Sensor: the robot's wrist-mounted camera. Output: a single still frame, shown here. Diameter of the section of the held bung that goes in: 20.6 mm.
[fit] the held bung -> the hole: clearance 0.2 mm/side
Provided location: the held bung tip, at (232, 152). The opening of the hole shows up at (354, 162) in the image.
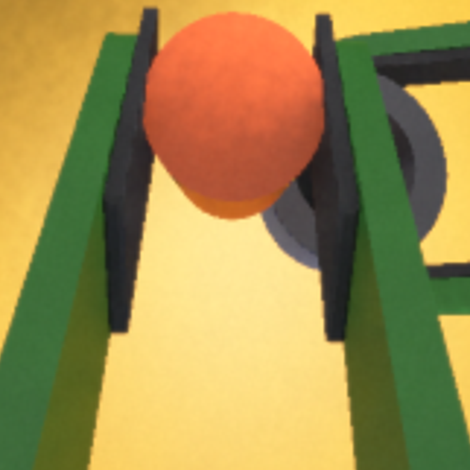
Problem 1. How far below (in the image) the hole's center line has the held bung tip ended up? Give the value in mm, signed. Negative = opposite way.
0
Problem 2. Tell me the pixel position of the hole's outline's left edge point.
(293, 162)
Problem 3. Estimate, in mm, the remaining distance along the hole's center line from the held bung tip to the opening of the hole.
Can't tell exactly from nearly end-on: probably 5 to 21 mm. A side view would settle it.
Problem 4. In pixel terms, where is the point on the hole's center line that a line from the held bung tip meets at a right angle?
(363, 151)
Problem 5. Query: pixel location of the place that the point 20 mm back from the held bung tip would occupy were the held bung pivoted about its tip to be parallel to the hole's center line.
(231, 130)
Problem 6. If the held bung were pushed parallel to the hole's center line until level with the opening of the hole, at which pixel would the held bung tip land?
(233, 163)
